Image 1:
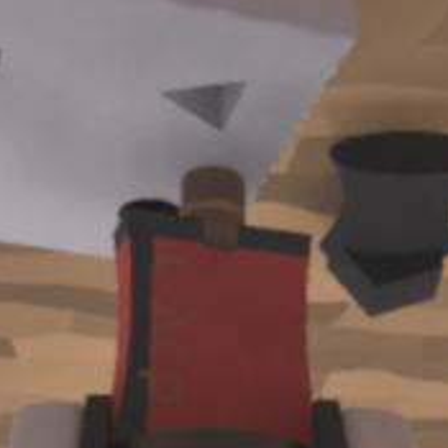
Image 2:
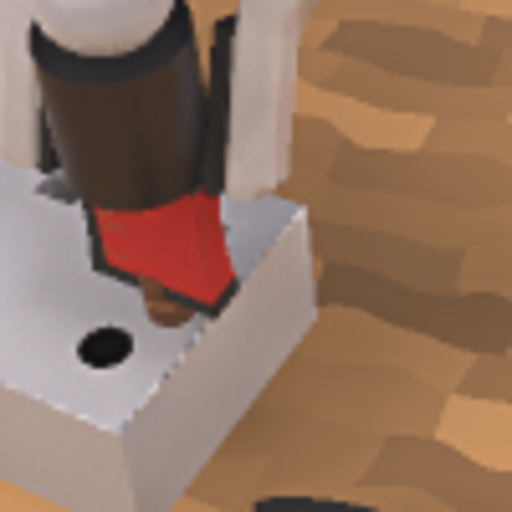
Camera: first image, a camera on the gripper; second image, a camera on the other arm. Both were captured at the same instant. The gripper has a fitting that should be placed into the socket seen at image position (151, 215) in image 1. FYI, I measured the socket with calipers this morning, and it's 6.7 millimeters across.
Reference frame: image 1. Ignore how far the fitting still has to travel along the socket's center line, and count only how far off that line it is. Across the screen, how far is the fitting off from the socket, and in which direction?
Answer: 6.2 mm to the right
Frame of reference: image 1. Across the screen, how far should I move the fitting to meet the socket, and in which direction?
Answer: 6.2 mm to the left
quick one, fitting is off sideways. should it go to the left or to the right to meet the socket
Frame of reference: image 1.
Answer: to the left
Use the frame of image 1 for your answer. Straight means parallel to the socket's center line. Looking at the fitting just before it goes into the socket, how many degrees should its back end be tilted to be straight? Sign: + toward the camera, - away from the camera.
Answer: +3°
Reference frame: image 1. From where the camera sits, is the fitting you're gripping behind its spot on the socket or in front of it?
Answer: In front
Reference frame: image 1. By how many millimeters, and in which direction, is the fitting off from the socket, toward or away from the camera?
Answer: 7.5 mm toward the camera
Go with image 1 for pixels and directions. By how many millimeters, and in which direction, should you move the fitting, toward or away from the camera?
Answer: 7.5 mm away from the camera
